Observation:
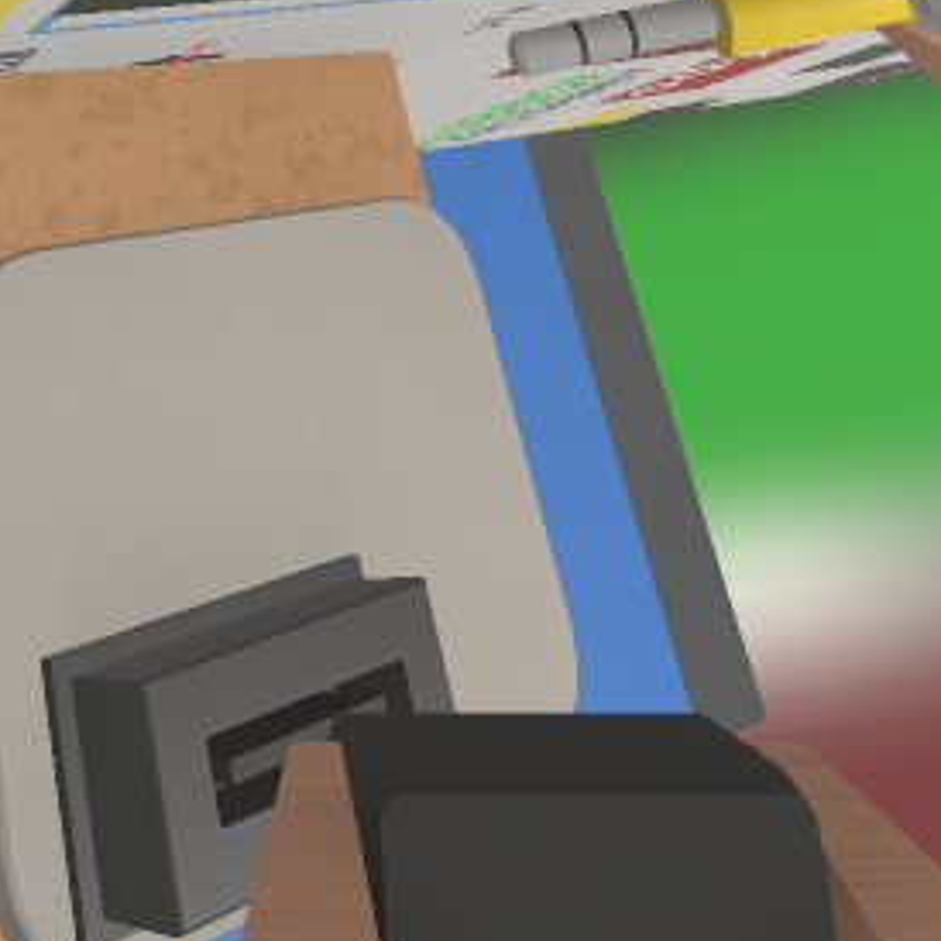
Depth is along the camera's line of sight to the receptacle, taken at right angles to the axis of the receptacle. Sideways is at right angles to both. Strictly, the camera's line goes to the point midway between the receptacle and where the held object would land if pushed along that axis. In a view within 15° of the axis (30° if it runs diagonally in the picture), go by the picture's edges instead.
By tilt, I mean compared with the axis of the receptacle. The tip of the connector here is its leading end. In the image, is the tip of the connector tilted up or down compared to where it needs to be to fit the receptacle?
up

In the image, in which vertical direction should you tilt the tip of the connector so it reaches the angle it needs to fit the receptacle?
Down

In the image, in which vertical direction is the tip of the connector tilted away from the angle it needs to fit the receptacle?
Up

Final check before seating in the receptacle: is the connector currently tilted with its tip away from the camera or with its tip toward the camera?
It is tilted with its tip 33° away from the camera.

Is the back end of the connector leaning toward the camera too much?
Yes

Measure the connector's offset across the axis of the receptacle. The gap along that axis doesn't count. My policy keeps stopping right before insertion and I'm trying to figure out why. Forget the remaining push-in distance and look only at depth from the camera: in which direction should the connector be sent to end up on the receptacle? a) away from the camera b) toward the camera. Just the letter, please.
b

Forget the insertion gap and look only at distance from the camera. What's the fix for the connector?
Move it toward the camera.

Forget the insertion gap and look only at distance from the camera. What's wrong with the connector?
Too far from the camera.

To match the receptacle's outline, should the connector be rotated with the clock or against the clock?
against

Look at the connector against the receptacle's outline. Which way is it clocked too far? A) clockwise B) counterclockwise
A
